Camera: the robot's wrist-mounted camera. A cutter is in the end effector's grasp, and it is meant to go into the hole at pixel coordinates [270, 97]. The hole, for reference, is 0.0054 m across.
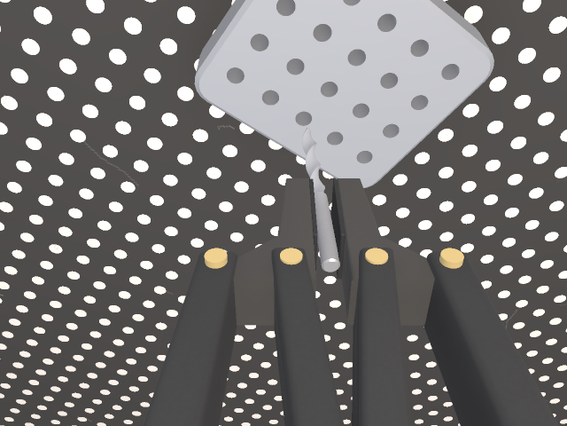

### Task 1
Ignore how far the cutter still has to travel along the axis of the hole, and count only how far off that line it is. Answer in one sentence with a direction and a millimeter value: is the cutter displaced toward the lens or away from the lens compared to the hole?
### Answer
It is displaced 4.2 mm away from the lens.
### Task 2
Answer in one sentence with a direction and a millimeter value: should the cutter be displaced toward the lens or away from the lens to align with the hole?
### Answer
It should be displaced 4.2 mm toward the lens.
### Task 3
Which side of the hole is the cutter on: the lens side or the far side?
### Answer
the far side
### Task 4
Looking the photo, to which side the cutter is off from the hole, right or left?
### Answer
Right
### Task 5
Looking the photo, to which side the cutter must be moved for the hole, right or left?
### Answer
Left
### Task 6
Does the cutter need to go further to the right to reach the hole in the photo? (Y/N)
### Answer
N
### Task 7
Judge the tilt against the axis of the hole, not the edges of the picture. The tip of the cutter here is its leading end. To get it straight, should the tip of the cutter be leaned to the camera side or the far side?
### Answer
Lean it 2° to the camera side.
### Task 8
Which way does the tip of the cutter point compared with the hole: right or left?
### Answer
Left
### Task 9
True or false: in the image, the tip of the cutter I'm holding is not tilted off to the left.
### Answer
False
